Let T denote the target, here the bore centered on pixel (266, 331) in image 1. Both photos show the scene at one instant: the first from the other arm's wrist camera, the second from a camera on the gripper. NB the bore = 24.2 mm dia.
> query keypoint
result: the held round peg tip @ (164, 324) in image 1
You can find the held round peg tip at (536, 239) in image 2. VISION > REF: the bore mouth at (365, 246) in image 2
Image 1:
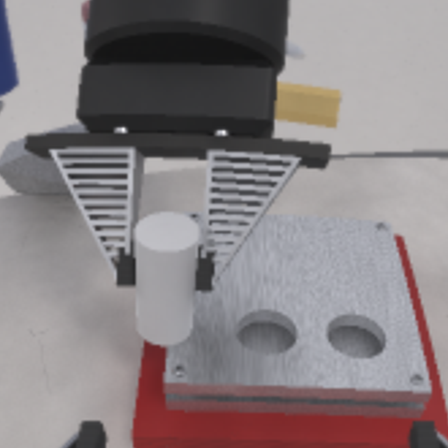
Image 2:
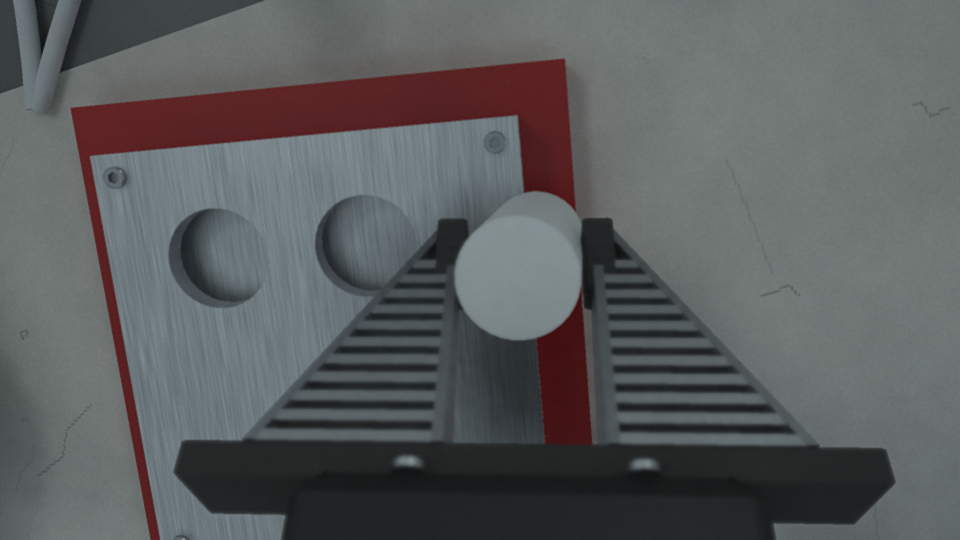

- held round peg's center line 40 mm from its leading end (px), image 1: (166, 246)
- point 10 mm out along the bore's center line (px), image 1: (268, 313)
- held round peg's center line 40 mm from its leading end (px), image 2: (520, 271)
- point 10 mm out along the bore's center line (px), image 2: (356, 253)
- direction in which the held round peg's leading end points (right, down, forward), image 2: [0.14, -0.18, 0.97]
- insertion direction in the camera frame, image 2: [0.06, -0.19, 0.98]
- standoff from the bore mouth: 1.1 mm
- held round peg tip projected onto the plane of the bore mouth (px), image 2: (535, 238)
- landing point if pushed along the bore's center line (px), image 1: (164, 326)

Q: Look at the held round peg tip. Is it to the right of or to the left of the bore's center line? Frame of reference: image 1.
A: left

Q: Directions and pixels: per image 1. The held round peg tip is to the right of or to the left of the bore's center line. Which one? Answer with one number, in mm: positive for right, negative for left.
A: -39.8

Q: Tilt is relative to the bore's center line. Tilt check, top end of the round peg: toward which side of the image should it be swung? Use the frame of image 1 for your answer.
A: Left

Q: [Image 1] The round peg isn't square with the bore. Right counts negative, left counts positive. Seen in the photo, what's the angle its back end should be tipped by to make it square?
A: 5°

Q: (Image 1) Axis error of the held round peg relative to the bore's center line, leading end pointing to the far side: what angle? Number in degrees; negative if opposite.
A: 1

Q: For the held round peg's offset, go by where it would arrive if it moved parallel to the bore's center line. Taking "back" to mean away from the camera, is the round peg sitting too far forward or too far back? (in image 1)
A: too far back

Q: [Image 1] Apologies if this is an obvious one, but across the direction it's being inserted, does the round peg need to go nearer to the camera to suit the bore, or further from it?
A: nearer

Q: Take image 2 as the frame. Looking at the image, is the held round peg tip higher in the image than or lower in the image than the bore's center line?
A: higher
